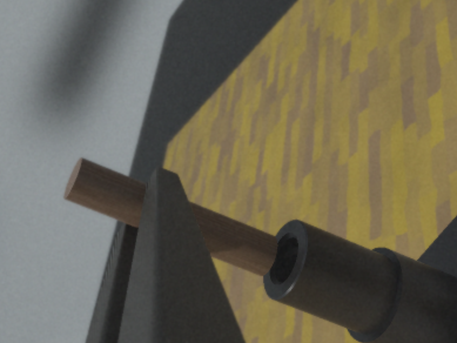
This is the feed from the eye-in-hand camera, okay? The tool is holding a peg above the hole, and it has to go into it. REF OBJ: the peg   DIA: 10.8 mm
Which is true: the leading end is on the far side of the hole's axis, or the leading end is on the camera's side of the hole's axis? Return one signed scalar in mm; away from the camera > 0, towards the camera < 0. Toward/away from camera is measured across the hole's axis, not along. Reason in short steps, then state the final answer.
Leading end at (266, 255), hole at (283, 258)
Gap along the axis ≈ 3.1 mm
Pushed straight in, it lands at (276, 259)
Its miss has a component of 5.9 px away from the camera
Scale that way ≈ 1.77 px/mm
Offset = 5.9 / 1.77 = 3.3 mm
So: 3.3

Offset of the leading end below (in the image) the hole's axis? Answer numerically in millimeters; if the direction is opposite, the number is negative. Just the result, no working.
0.9
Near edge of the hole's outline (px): (293, 262)
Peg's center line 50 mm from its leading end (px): (88, 184)
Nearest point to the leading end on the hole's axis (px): (272, 254)
